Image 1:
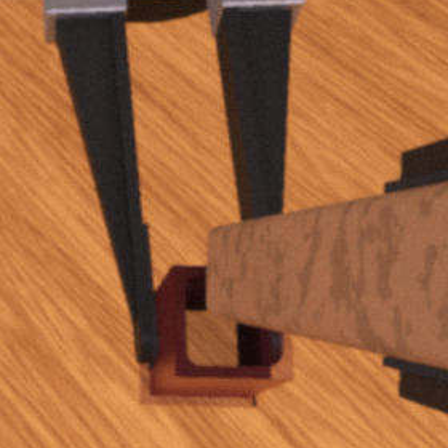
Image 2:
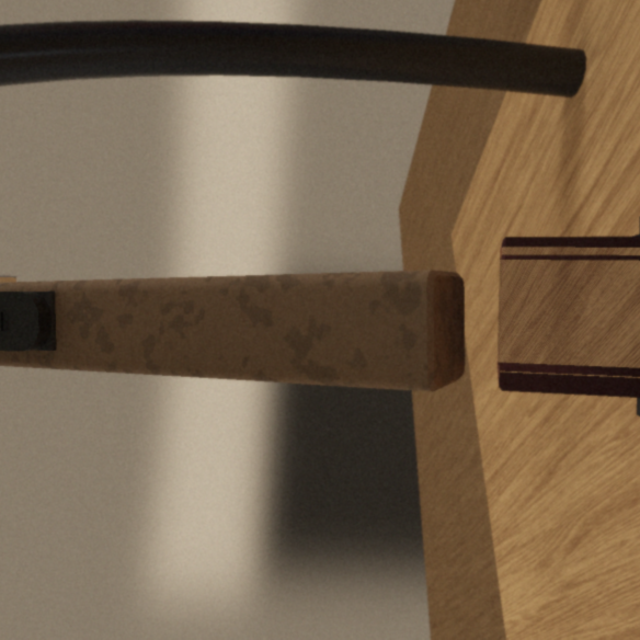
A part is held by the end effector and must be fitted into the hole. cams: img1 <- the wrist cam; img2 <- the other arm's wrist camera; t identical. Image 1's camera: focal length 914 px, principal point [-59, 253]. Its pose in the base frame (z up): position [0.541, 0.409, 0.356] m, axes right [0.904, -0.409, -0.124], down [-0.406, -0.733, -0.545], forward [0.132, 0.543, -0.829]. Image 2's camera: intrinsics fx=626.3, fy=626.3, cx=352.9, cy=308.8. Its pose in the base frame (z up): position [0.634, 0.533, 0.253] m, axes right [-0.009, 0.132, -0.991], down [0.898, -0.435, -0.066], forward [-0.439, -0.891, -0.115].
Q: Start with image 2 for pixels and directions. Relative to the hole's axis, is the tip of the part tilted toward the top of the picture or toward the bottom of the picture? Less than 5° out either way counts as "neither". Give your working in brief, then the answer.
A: Tip at [450, 328]
50 mm back along its center line: [144, 324]
If it were straight, that would be at [91, 318]
The difference has a component of 6.3 px toward the bottom of the picture
At about 6.69 px/mm, that's 6.3 / 6.69 = 0.9 mm
Its rear end leans asin(0.9 / 50) = 1° that way, so its tip points toward the top of the picture
So: neither
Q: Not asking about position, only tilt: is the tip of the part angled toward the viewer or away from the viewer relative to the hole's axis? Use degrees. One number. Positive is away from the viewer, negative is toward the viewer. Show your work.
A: Tip at [450, 328]
50 mm back along its center line: [144, 324]
If it were straight, that would be at [91, 318]
The difference has a component of 44.7 px away from the viewer
At about 3.85 px/mm, that's 44.7 / 3.85 = 11.6 mm
Its rear end leans asin(11.6 / 50) = 13° that way, so its tip points toward the viewer
So: -13
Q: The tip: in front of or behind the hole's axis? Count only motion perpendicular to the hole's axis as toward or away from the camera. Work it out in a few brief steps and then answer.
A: Image 2: tip at [450, 328], hole at [499, 311]
Image 1: tip at [252, 272], hole at [232, 320]
Let g be the gap along the axis, d the offset away from image 2's camera, and s the offset downward in image 2
s ≈ 2.3 mm
In image 2 it looks 5.8 mm out along the axis: 1.0 g + 0.02 d = 5.8
In image 1 it looks -3.8 mm across the axis (down is positive): 0.8 d + 0.6 s = -3.8
Solving: g = 5.9 mm, d = -6.5 mm
So: in front
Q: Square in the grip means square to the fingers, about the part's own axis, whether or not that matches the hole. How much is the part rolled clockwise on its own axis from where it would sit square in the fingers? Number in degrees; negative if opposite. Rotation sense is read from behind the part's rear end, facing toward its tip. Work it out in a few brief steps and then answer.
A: Across its tip, its midline runs from [450, 276] to [450, 381]
Square in the fingers, that would run from [450, 276] to [450, 381]
So it's rolled about 0°
So: 0
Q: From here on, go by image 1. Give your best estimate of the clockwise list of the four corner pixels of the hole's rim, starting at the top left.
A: [184, 275], [276, 276], [282, 367], [187, 365]
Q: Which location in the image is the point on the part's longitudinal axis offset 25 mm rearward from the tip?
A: [307, 273]
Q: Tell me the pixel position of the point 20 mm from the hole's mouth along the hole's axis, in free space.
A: [264, 295]
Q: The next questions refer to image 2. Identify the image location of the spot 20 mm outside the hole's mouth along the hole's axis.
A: [351, 308]
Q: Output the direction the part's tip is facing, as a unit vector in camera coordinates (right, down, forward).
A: [0.90, 0.00, -0.43]
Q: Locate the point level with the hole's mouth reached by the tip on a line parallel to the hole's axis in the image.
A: [499, 330]
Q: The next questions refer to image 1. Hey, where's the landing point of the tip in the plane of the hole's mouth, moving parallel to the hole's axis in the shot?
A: [243, 280]
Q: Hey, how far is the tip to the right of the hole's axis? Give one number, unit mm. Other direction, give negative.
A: 2.3
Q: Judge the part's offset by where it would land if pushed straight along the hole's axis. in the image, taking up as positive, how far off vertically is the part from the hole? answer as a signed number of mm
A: +6.5 mm
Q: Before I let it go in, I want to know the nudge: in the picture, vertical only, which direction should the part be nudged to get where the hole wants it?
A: Down
